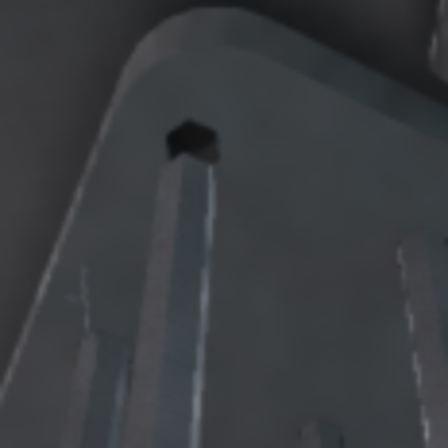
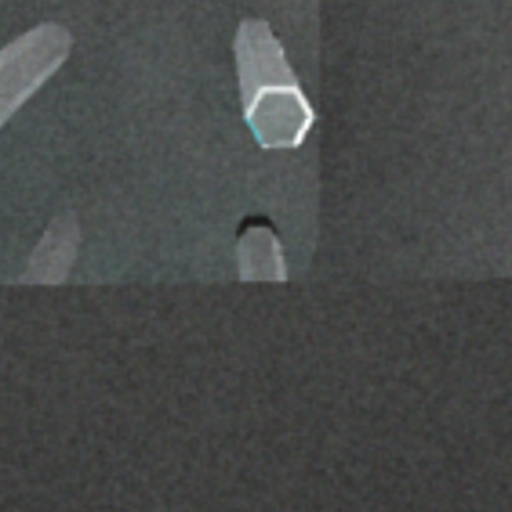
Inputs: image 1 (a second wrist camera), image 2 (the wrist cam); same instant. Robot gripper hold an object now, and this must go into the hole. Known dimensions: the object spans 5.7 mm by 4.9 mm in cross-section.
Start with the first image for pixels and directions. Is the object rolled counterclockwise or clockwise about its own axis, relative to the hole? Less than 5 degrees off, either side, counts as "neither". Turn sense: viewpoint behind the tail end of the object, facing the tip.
neither

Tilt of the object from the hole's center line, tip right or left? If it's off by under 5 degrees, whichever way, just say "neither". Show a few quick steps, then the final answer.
Tip at (188, 179)
30 mm back along its center line: (173, 323)
If it were straight, that would be at (172, 321)
The difference has a component of 0.9 px right
At about 12.1 px/mm, that's 0.9 / 12.1 = 0.1 mm
Its tail end leans asin(0.1 / 30) = 0° that way
=> neither

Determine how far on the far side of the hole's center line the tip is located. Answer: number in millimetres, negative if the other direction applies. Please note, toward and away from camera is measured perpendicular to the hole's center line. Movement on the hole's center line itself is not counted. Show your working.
The first image: tip at (188, 179), hole at (192, 147)
The second image: tip at (258, 245), hole at (256, 232)
Let g be the gap along the axis, d the offset away from the first image's camera, and s the offset to the right in the first image
s ≈ -0.1 mm
In the first image it looks 3.0 mm out along the axis: 0.36 g + 0.93 d = 3.0
In the second image it looks 1.7 mm out along the axis: 0.22 g - 0.96 d + 0.16 s = 1.7
Solving: g = 8.1 mm, d = 0.1 mm
=> 0.1
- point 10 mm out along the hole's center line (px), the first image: (188, 186)
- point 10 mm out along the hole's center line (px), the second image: (258, 249)
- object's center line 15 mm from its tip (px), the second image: (262, 272)
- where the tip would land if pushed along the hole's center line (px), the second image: (257, 232)
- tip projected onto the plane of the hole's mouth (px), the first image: (191, 148)

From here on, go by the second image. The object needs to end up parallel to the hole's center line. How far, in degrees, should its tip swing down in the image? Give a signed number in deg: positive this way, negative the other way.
0

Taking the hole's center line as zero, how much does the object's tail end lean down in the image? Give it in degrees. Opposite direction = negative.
0
